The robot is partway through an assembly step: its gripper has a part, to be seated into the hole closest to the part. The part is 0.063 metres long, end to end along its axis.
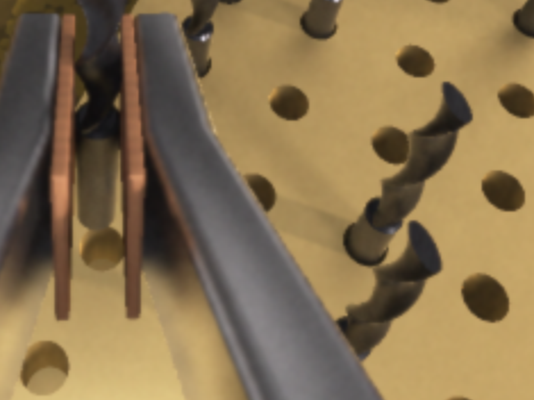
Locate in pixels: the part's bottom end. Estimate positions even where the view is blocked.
(96, 212)
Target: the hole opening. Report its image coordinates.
(102, 247)
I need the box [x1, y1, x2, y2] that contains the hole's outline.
[79, 225, 124, 271]
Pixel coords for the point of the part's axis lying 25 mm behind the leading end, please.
(97, 130)
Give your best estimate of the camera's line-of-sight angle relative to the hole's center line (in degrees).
19.9
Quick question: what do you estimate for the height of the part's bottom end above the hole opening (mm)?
13.8
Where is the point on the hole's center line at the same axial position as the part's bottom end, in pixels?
(102, 214)
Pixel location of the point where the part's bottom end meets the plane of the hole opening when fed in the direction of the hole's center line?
(96, 246)
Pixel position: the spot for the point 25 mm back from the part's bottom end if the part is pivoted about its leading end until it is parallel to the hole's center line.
(95, 136)
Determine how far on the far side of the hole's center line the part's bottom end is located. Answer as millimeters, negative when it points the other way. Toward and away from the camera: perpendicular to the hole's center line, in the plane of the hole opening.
0.3
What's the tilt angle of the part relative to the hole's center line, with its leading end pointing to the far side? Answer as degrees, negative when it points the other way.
-2.0
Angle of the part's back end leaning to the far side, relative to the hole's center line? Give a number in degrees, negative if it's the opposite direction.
2.0
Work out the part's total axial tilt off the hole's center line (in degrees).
2.1
